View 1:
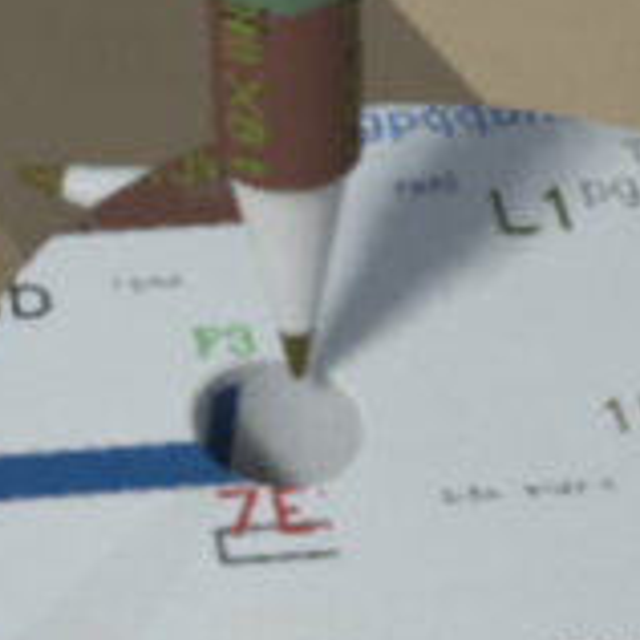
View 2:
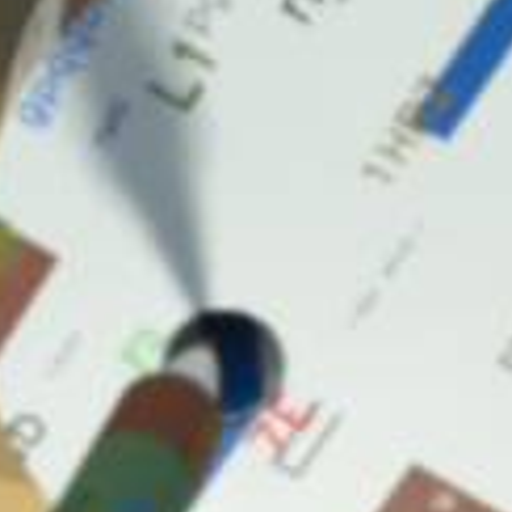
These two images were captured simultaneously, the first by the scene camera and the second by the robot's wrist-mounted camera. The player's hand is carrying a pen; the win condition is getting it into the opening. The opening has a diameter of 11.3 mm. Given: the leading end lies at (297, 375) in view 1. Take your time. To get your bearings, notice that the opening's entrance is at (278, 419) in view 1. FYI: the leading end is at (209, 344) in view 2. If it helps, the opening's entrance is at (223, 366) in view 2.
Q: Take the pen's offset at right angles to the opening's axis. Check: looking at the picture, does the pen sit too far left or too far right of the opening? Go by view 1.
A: Too far right

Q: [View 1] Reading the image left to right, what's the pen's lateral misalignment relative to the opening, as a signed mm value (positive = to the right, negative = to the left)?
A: +0.8 mm

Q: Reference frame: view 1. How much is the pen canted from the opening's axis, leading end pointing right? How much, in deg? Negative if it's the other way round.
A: 9

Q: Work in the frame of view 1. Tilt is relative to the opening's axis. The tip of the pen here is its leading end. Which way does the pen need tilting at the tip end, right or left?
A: Left

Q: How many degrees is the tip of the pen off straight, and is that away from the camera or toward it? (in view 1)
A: 8°, toward the camera

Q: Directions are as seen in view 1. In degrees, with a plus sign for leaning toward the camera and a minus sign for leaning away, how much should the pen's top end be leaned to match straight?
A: +8°

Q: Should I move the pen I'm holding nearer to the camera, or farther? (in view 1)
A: I should move it nearer.
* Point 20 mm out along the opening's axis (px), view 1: (311, 204)
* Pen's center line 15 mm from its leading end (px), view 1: (290, 191)
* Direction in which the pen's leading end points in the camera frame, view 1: [0.10, 0.76, 0.64]
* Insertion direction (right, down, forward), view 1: [-0.03, 0.65, 0.76]
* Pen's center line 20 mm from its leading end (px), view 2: (163, 431)
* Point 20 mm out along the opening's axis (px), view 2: (229, 458)
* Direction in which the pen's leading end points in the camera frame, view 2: [0.30, -0.35, 0.89]
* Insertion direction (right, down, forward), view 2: [0.10, -0.36, 0.93]
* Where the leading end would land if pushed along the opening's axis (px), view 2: (209, 338)
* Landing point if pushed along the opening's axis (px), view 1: (295, 389)

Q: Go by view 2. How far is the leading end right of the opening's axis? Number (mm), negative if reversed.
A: -1.2

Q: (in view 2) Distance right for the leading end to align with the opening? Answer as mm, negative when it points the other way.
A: 1.2
